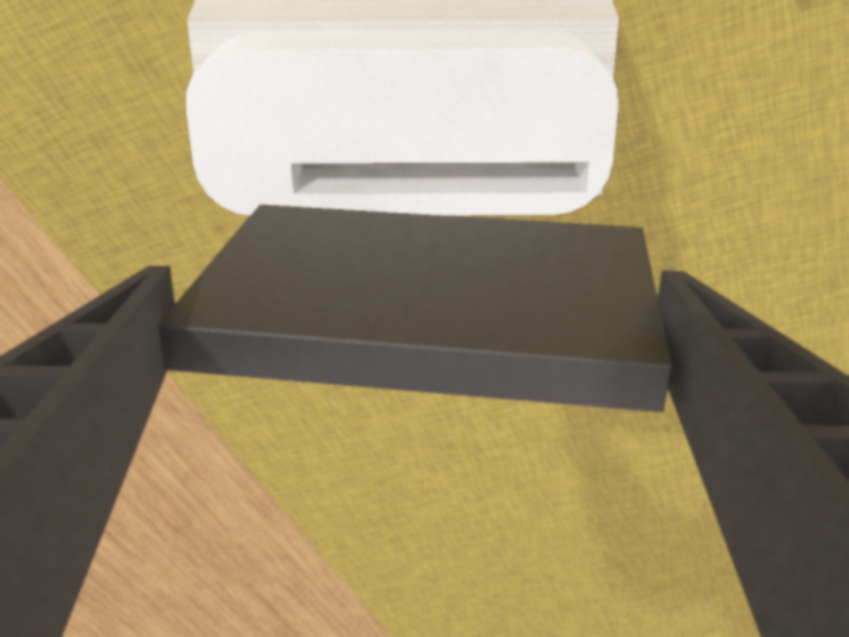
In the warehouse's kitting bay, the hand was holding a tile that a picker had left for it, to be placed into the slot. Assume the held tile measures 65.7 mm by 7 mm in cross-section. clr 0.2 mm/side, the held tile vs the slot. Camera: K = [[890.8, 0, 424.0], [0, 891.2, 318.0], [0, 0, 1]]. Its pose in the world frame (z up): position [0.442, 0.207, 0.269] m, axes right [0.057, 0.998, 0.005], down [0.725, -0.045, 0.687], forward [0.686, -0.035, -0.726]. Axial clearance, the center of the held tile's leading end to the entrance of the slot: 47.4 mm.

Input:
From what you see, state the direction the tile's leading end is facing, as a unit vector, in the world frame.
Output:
[0.27, 0.13, -0.95]

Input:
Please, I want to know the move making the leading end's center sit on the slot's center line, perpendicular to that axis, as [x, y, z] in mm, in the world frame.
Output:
[5.9, -0.4, 1.7]

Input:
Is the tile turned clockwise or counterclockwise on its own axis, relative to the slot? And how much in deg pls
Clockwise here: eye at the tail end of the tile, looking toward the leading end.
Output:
1 degree clockwise

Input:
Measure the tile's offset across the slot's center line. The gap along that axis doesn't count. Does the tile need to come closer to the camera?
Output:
No.

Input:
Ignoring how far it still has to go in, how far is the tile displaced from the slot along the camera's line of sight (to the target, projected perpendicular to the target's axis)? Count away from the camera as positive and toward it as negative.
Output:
-6.1 mm

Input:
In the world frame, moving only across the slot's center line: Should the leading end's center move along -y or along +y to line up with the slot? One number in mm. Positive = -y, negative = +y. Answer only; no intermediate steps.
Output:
0.4
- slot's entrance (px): (440, 178)
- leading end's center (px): (446, 233)
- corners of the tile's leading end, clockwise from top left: (260, 203), (642, 226), (637, 264), (263, 239)
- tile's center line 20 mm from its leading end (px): (431, 283)
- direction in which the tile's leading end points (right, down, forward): [0.14, -0.46, 0.87]
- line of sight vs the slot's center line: 19 degrees
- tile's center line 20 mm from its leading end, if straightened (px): (449, 283)
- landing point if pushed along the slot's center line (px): (440, 151)
